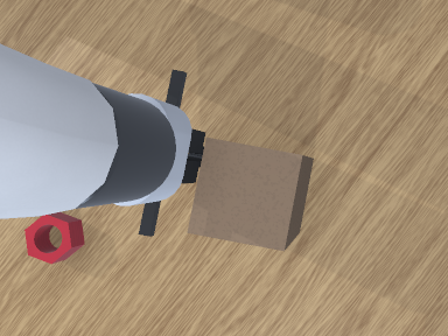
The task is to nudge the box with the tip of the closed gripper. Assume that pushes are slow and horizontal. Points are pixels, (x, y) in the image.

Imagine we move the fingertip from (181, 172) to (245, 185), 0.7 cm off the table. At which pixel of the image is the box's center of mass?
(258, 190)

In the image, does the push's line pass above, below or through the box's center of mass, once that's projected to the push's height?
Through it

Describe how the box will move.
It slides along with almost no turn.
